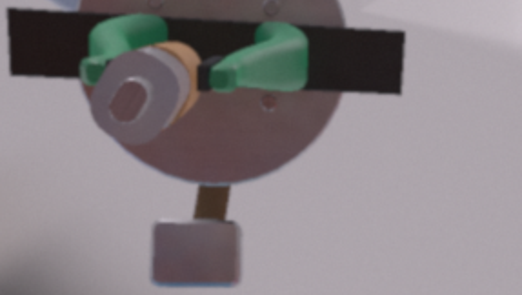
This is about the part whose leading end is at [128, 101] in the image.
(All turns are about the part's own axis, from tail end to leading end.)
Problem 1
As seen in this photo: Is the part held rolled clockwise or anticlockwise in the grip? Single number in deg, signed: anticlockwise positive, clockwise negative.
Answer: -31
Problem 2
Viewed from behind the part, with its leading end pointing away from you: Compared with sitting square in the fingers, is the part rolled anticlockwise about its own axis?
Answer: Yes
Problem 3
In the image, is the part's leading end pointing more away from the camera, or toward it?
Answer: Toward
